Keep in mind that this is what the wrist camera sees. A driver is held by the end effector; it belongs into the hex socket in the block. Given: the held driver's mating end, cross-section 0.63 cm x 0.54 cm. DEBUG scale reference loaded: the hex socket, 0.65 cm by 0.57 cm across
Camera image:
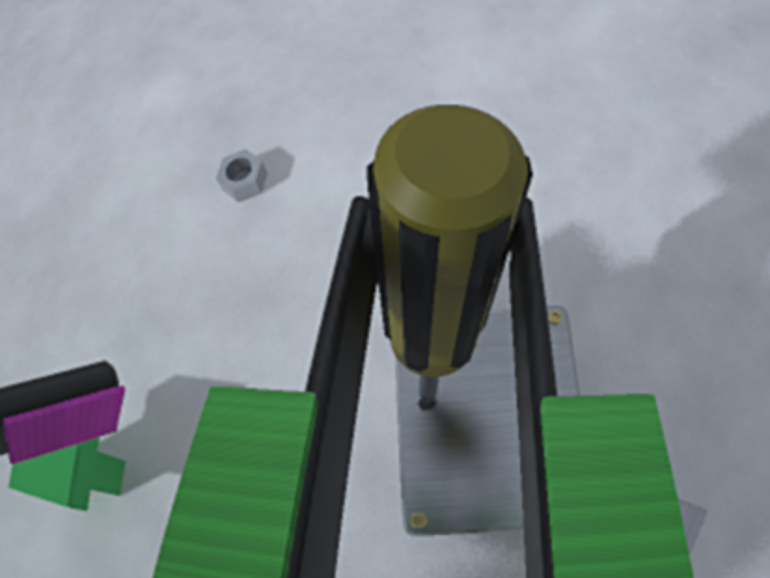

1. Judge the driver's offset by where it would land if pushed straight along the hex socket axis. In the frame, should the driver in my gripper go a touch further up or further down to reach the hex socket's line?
down

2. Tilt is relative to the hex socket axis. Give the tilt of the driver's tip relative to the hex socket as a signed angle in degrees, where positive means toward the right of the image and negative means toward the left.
-5°

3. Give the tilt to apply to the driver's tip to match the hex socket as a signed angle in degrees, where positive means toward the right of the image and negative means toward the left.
+5°

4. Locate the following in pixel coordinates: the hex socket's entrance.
x=427, y=401

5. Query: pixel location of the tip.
x=427, y=395

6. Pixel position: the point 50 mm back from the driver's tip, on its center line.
x=431, y=352

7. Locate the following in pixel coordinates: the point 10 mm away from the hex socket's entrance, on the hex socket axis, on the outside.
x=425, y=395

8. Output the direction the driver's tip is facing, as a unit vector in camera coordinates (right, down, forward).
[-0.08, 0.50, 0.86]

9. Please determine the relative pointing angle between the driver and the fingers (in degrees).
68°

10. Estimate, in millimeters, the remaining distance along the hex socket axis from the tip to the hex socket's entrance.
Can't tell exactly from nearly end-on: probably 0 to 20 mm. A look from the side would help.

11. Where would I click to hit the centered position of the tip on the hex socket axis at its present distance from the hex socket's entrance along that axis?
x=426, y=399

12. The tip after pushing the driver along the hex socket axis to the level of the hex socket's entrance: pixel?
x=428, y=396

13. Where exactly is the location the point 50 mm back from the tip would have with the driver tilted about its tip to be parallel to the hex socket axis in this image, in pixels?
x=416, y=353
